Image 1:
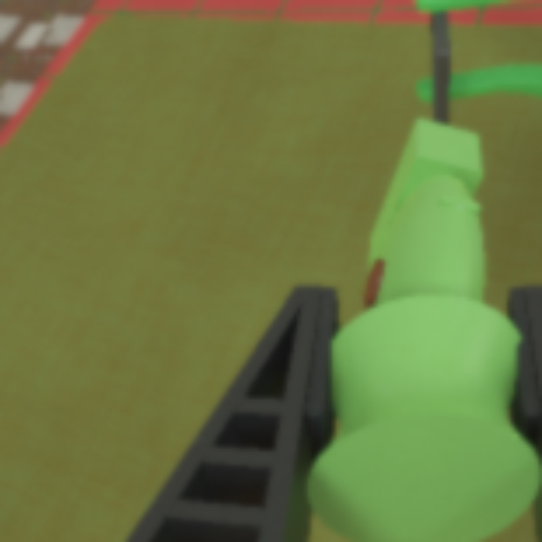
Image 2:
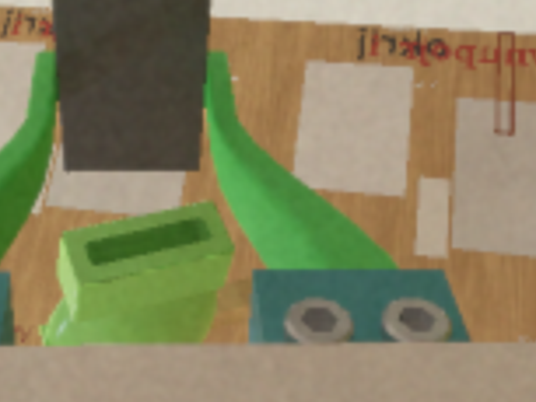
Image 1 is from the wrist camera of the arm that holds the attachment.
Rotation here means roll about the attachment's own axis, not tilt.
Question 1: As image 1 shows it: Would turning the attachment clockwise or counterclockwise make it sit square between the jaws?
counterclockwise
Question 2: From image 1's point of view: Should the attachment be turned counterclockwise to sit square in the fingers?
yes
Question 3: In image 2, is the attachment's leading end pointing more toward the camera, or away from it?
toward
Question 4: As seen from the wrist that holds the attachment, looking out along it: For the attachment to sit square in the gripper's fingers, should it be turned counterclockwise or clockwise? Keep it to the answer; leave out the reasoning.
counterclockwise
